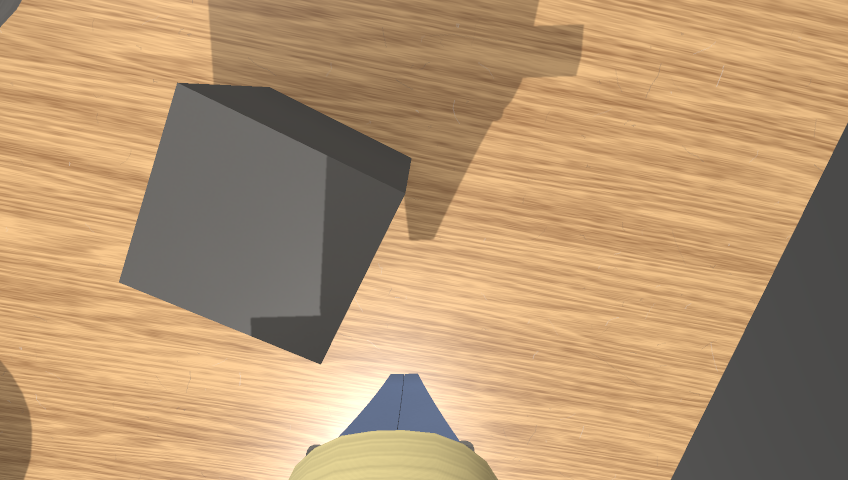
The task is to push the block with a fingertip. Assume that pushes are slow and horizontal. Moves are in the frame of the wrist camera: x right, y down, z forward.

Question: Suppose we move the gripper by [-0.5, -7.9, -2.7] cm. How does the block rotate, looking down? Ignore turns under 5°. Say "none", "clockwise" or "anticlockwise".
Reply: anticlockwise
